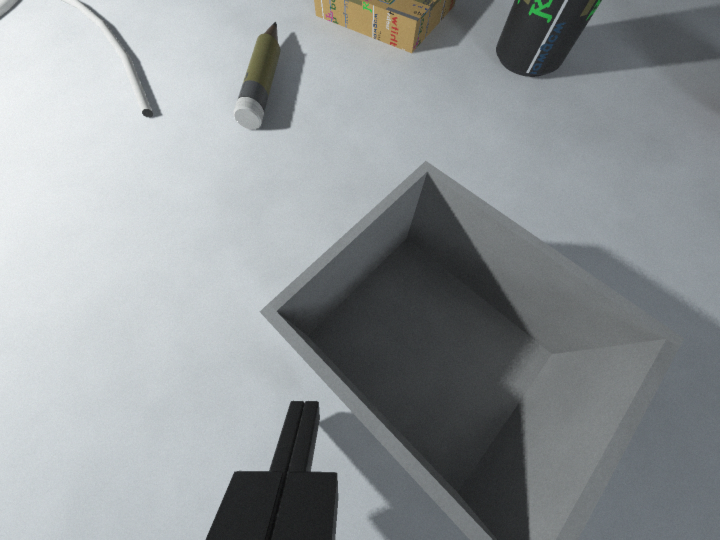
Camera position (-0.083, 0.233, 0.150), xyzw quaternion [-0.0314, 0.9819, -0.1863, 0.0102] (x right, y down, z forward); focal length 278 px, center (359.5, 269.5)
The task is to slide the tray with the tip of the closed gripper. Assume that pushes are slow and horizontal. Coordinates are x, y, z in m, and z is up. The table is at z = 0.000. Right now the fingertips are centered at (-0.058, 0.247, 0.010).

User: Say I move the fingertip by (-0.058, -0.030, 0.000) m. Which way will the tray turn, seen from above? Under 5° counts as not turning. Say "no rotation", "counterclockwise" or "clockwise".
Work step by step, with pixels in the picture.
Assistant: The push goes from (305, 408) to (431, 348).
In the picture, it goes mostly right.
The center of mass is at (438, 339). Projected to the push's height, it's at (431, 343).
The push's line passes through the center of mass.
Pushing right, through the center of mass, slides it with almost no turn.
Answer: no rotation

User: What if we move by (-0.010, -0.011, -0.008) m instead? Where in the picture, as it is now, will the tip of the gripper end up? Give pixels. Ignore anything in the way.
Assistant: (331, 384)
